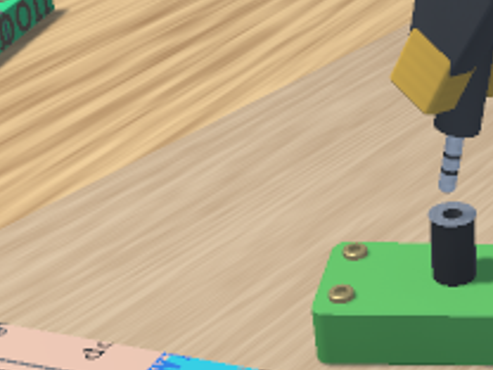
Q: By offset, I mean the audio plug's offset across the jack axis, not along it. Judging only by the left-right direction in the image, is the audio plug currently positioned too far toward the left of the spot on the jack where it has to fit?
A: Yes
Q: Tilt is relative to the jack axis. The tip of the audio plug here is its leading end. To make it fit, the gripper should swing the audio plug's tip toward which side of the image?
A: Right
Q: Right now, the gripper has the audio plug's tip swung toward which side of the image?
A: Left
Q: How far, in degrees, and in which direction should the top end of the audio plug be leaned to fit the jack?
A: 10° to the left
